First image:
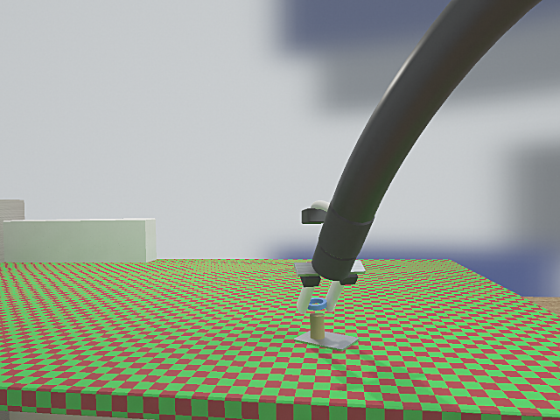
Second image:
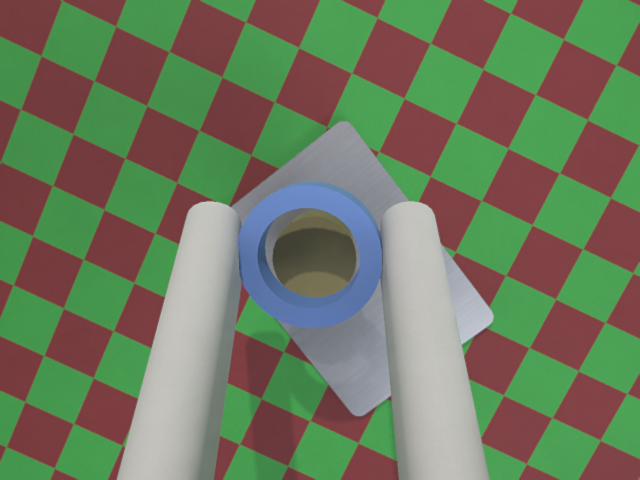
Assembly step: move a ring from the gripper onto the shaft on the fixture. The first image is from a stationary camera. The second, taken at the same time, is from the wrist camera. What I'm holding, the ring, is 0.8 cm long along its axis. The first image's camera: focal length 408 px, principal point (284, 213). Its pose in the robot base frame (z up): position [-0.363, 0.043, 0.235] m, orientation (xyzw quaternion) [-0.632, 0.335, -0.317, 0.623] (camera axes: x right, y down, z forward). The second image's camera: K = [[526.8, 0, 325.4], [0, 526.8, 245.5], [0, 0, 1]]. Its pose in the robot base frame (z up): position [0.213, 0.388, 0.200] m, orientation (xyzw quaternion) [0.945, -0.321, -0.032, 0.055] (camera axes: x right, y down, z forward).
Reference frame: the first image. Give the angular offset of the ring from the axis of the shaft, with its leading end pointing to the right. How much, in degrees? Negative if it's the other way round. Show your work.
Leading end at (316, 306)
10 mm back along its center line: (315, 300)
If it were straight, that would be at (316, 300)
The difference has a component of 0.3 px to the left
At about 0.63 px/mm, that's 0.3 / 0.63 = 0.5 mm
Its tail end leans asin(0.5 / 10) = 3° that way, so its leading end points to the right
Answer: 3
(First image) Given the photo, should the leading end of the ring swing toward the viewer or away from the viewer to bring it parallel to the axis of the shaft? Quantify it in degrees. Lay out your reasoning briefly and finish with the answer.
If it were straight, the ring would be seen about 76° from end-on
It's seen about 68° from end-on
Its tail end leans 76 - 68 = 8° toward the viewer, so its leading end points away from the viewer
Answer: toward, 8°
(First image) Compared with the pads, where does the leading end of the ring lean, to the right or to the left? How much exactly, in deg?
Unclear from this view: somewhere between 26° left and 25° right. I'd look again from closer, or from another side.
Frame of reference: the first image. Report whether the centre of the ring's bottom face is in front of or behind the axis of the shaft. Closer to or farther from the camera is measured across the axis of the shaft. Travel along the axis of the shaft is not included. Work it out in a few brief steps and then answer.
Leading end at (316, 306), shaft at (317, 314)
Gap along the axis ≈ 12.5 mm
Pushed straight on, it lands at (316, 313)
Its miss has a component of 0.6 px away from the viewer
Scale that way ≈ 0.17 px/mm
Offset = 0.6 / 0.17 = 3.5 mm
Answer: behind
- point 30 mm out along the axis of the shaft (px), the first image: (316, 295)
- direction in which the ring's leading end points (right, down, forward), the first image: [0.08, 0.98, 0.16]
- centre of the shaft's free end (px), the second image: (314, 258)
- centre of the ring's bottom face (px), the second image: (313, 250)
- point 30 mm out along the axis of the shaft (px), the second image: (307, 279)
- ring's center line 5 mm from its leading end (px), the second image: (309, 256)
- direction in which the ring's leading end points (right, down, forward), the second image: [0.12, -0.24, 0.96]
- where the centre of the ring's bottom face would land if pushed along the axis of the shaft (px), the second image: (315, 244)
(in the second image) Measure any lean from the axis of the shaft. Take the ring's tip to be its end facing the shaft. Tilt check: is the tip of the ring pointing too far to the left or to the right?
right
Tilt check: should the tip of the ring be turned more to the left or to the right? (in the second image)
left
